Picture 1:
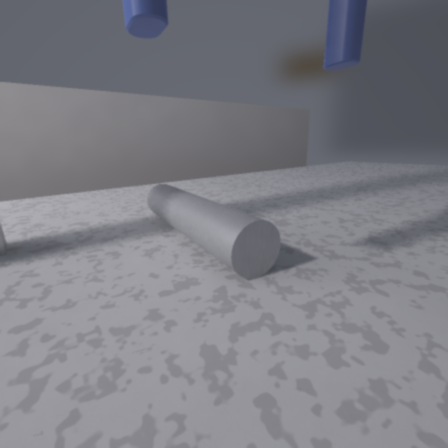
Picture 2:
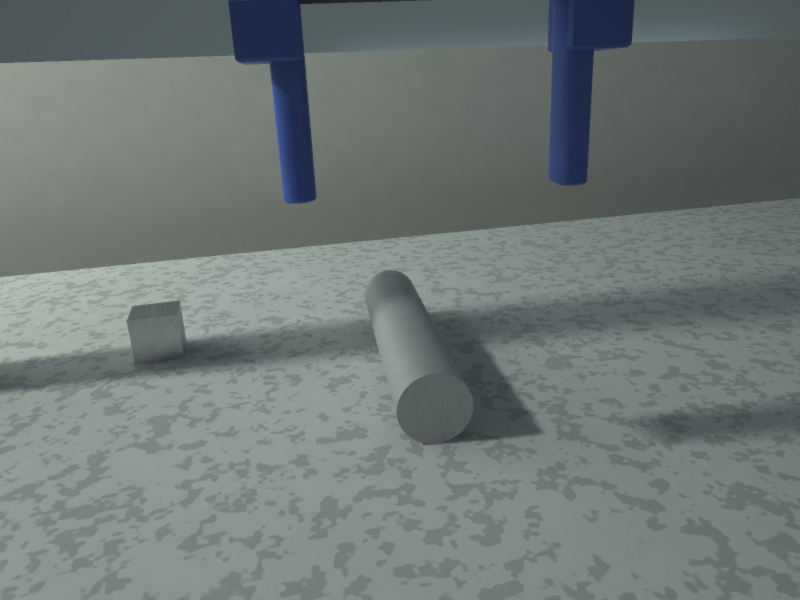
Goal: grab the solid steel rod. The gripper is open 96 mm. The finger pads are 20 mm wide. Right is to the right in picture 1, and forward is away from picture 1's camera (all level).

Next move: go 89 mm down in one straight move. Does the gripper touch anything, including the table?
No
